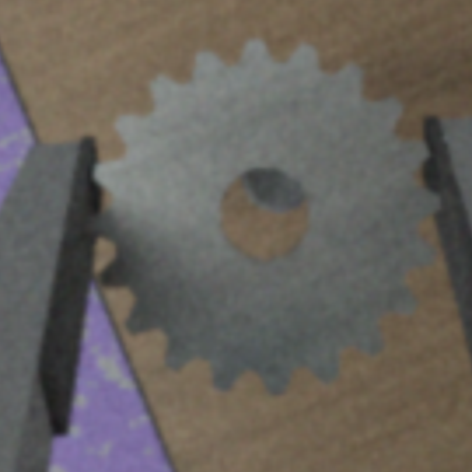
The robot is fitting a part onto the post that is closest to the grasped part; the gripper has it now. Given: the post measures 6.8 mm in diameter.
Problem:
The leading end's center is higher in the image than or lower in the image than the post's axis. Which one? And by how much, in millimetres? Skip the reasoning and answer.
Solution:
3 mm lower
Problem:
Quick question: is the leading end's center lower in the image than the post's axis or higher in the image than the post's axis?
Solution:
lower
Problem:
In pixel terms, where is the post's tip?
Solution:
[278, 174]
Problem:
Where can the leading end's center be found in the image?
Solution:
[265, 212]
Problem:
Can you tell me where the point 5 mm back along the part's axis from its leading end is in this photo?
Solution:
[265, 213]
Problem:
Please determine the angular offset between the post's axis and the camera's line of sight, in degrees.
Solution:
1
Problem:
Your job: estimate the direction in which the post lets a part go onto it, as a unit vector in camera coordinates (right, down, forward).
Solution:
[-0.03, 0.14, 0.99]
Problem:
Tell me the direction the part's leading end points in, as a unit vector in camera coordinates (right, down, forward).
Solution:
[-0.03, 0.14, 0.99]
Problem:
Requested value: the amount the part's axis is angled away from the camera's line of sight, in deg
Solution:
1
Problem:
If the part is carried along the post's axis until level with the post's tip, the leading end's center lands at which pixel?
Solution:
[265, 211]
